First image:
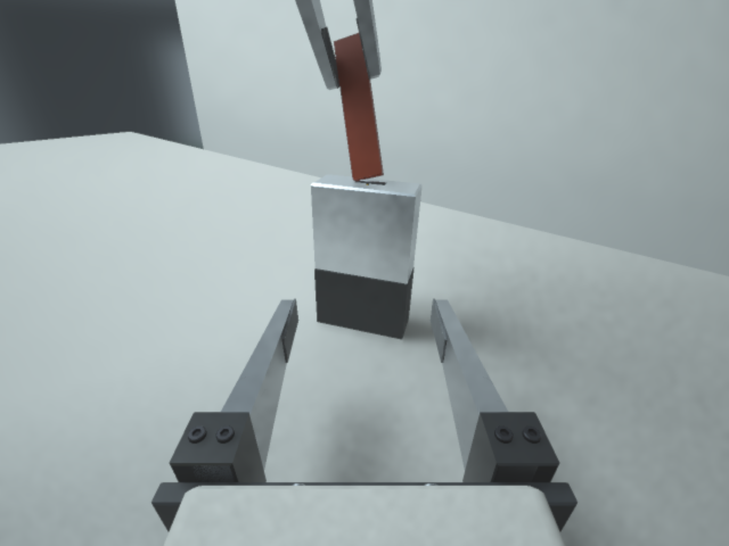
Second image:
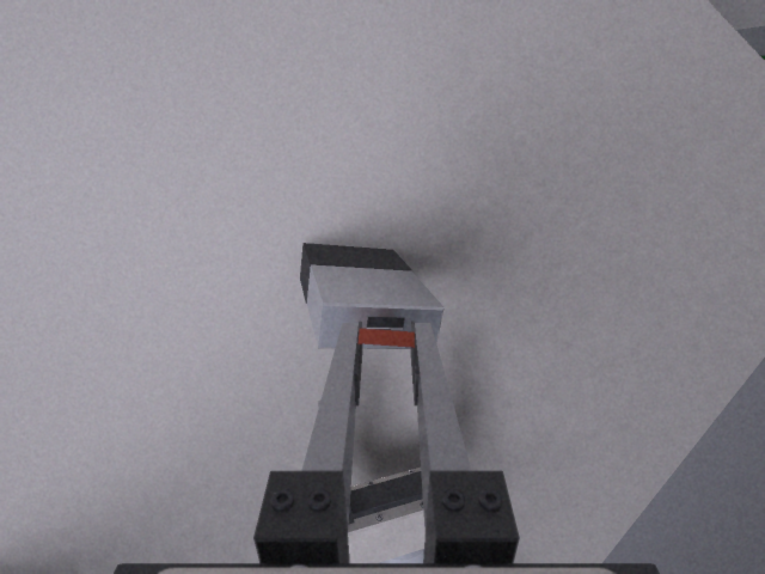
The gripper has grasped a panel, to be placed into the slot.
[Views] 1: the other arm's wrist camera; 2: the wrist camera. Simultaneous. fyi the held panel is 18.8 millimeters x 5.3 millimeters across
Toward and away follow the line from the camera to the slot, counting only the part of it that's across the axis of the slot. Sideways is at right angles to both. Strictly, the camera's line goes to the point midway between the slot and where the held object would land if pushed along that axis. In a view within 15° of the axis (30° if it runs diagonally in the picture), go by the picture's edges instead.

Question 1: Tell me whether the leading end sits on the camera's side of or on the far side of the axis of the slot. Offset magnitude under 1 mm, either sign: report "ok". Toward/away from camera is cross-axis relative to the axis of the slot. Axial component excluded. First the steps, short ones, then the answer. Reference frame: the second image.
The second image: leading end at (386, 336), slot at (385, 322)
The first image: leading end at (368, 177), slot at (370, 182)
Let g be the gap along the axis, d the offset away from the second image's camera, and s the offset to the right in the second image
s ≈ -3.2 mm
In the second image it looks 6.4 mm out along the axis: 0.5 g + 0.87 d + 0.01 s = 6.4
In the first image it looks 2.7 mm out along the axis: 0.96 g - 0.25 d + 0.09 s = 2.7
Solving: g = 4.4 mm, d = 4.9 mm
Answer: Far side

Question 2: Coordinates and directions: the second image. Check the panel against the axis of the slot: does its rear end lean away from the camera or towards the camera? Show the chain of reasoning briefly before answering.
If it were straight, the panel would be seen about 31° from end-on
It's seen about 0° from end-on
Its rear end leans 31 - 0 = 31° towards the camera, so its leading end points away from the camera
Answer: Towards
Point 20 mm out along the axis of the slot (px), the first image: (371, 149)
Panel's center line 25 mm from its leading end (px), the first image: (362, 137)
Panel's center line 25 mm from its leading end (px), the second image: (386, 336)
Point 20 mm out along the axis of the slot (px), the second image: (396, 340)
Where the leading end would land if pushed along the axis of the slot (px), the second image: (384, 332)
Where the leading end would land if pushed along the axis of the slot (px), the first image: (368, 184)

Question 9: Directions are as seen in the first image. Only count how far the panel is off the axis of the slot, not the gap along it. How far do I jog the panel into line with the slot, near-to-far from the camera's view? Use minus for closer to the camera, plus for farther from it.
+5.7 mm

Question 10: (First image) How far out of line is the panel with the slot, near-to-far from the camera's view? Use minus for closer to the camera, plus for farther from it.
-5.7 mm
